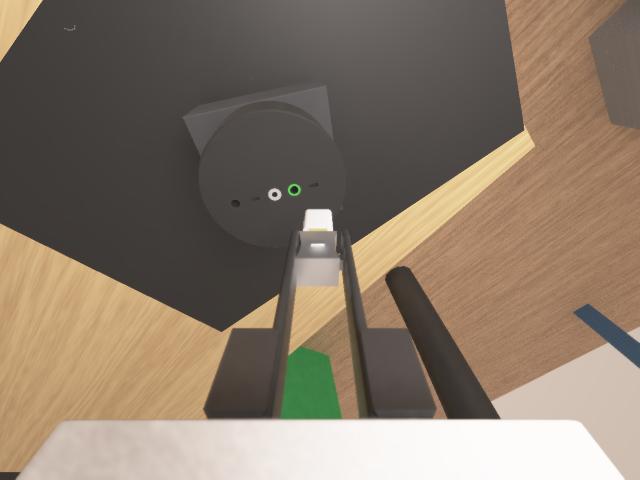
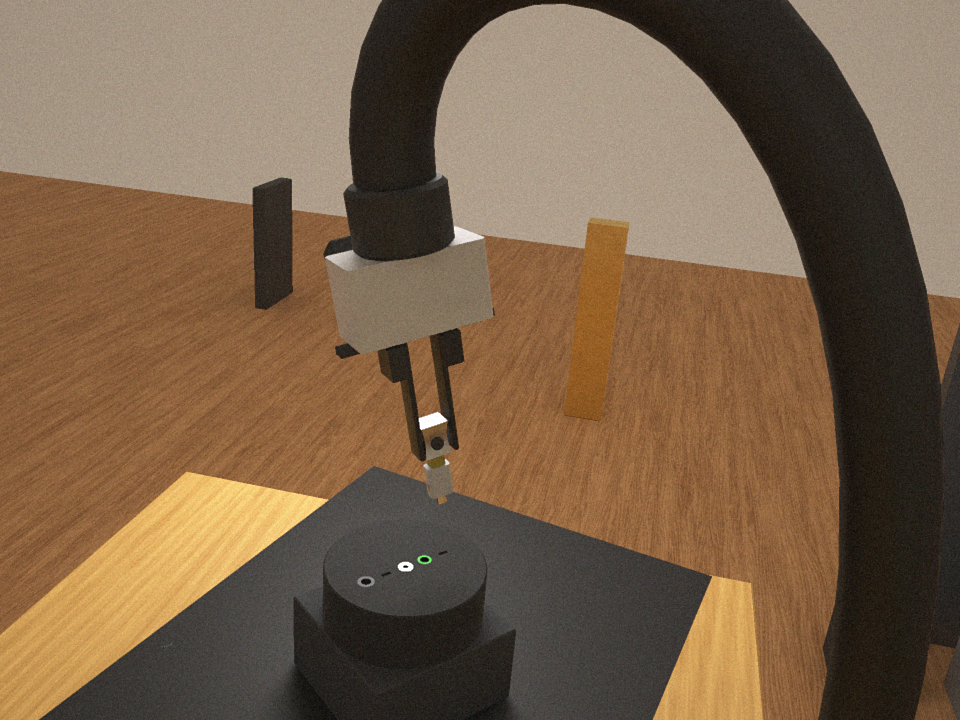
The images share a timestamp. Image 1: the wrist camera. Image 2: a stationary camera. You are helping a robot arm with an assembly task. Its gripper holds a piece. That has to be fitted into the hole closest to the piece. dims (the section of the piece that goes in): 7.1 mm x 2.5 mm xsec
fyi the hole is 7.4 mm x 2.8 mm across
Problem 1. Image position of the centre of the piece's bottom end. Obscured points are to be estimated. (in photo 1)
(318, 211)
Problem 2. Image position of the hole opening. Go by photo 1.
(313, 185)
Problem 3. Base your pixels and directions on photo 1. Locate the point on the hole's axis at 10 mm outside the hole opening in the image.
(315, 190)
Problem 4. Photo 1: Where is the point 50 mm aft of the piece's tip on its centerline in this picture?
(317, 254)
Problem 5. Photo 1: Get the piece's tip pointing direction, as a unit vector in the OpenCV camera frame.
[0.00, -0.52, 0.85]
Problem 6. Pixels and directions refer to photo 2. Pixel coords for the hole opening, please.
(442, 552)
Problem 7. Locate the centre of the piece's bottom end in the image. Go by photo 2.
(442, 502)
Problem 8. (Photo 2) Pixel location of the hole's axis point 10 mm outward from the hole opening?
(443, 541)
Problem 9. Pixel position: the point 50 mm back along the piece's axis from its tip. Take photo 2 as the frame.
(432, 439)
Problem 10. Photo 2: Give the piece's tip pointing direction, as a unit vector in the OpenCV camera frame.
[0.11, 0.92, 0.38]
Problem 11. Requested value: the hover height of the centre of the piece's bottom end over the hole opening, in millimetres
43.0 mm
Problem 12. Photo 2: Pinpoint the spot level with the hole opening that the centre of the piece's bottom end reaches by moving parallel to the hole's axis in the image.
(438, 553)
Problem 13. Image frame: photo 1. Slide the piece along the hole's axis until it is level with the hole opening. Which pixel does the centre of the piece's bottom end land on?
(309, 185)
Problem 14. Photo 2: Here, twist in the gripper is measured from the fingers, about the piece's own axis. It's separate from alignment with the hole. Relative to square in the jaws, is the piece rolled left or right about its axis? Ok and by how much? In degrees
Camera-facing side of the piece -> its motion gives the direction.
Can't tell exactly from this view: somewhere between 18 degrees left and 10 degrees right. A closer look or another angle would help.
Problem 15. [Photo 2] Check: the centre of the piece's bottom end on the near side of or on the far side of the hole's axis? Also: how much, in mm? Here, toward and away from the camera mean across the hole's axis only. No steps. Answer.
near side, 1.3 mm
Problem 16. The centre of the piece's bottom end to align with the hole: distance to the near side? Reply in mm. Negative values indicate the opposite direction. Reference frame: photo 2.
-1.3
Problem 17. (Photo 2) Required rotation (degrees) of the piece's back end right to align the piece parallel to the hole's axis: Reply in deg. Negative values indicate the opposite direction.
+11
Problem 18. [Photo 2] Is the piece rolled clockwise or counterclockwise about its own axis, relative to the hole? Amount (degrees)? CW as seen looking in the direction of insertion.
Can't tell exactly from this view: somewhere between 19 degrees clockwise and 9 degrees counterclockwise. I'd look again from closer, or from another side.
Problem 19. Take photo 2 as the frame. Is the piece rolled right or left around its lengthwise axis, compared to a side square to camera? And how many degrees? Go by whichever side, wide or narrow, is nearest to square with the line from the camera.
Unclear from this view: probably between 3 degrees right and 44 degrees right. I'd look again from closer, or from another side.
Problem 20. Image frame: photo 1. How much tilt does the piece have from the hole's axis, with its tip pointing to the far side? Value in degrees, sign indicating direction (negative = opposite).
+7
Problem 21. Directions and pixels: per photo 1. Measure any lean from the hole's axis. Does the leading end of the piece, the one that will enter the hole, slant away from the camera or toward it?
away
